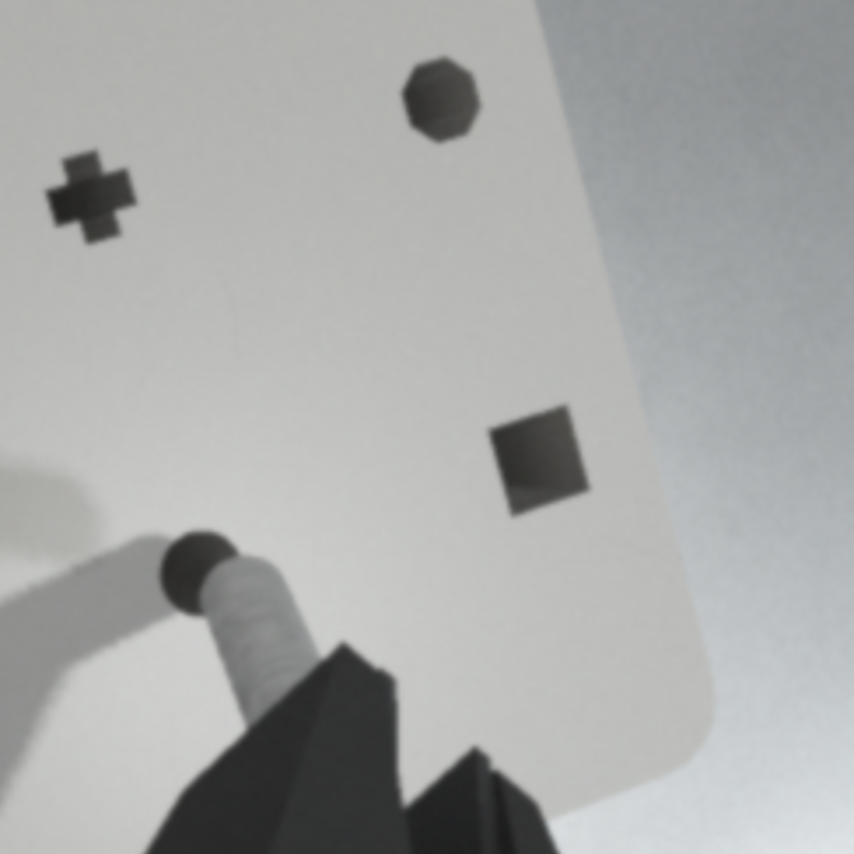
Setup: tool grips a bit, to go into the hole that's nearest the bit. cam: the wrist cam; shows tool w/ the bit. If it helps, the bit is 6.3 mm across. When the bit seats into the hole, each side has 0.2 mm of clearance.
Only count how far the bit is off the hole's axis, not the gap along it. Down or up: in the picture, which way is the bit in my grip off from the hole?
down
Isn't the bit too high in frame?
No
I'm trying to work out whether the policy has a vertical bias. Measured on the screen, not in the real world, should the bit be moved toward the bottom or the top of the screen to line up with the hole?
Top
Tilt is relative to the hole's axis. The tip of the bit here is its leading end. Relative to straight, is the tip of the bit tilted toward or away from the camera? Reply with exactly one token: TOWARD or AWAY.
AWAY
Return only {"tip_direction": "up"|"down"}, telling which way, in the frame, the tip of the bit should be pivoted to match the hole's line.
{"tip_direction": "down"}
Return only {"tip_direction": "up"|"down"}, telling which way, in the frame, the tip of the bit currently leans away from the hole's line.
{"tip_direction": "up"}
